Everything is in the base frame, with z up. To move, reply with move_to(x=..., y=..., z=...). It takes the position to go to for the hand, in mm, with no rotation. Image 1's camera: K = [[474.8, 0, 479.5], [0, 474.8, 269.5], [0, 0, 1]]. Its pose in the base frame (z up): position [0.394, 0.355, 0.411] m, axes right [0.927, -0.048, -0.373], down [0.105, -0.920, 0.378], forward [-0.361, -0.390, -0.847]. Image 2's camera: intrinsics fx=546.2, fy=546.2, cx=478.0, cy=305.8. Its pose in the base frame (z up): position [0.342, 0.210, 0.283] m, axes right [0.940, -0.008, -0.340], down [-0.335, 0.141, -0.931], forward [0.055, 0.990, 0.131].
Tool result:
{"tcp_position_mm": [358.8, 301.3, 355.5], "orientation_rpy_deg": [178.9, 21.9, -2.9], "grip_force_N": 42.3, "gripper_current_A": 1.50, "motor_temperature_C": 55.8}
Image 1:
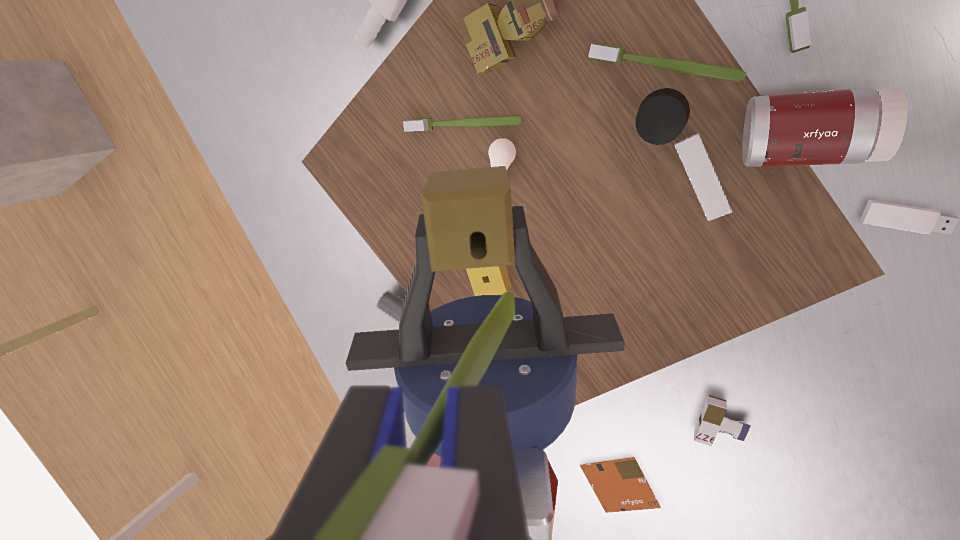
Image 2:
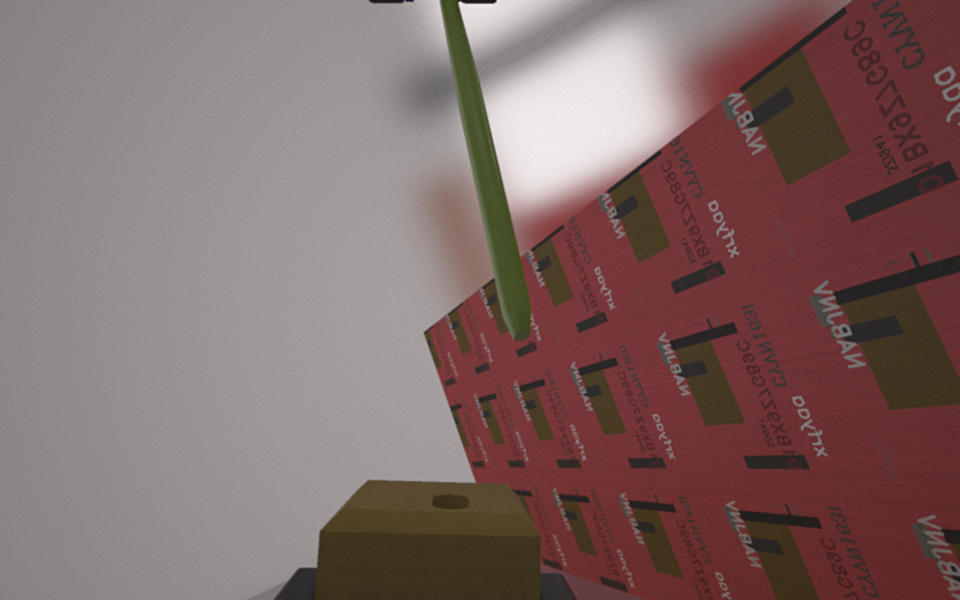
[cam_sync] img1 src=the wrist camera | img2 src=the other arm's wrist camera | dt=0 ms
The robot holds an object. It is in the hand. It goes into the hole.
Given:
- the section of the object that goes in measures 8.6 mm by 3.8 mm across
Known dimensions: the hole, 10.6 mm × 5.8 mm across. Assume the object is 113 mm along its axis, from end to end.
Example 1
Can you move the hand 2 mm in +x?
move_to(x=360.8, y=301.3, z=355.5)
